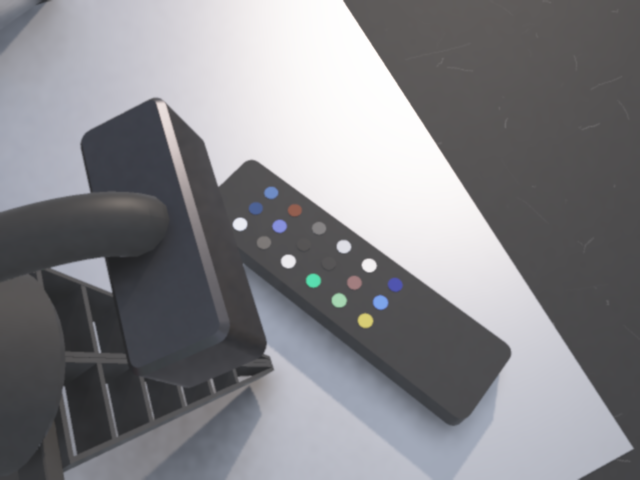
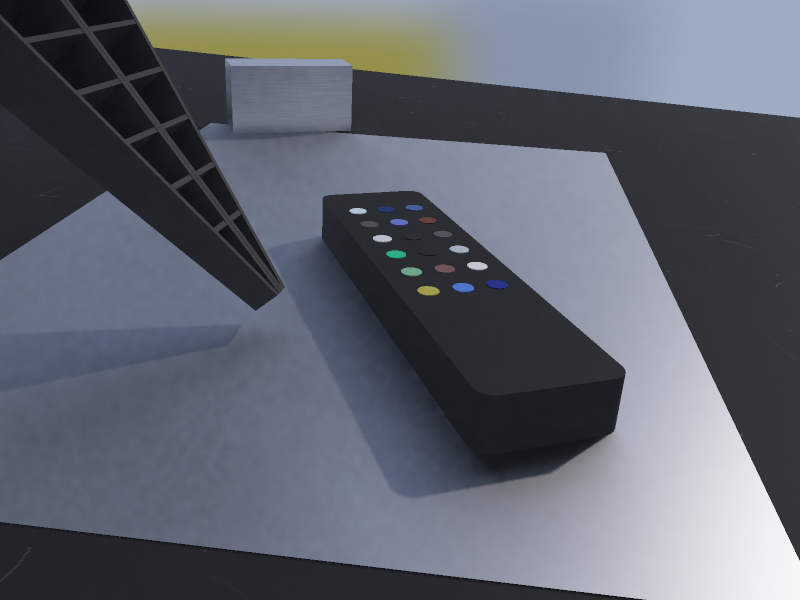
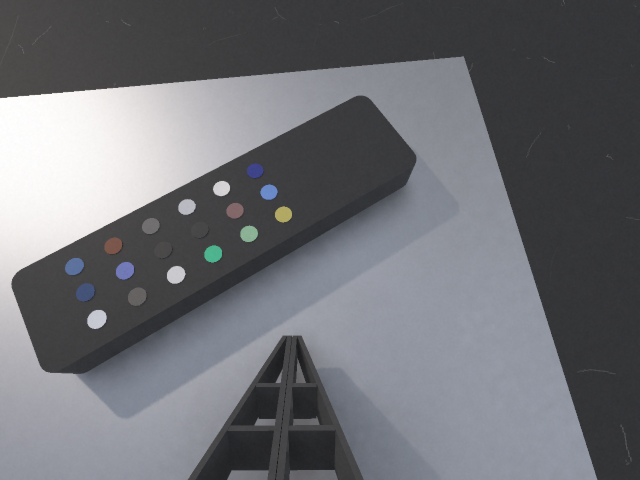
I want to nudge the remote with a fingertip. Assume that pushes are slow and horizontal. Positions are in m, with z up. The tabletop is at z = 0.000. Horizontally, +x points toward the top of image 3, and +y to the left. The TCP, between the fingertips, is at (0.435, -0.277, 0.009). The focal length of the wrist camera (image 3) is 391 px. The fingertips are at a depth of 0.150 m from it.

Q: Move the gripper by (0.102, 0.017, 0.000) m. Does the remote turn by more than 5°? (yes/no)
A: yes
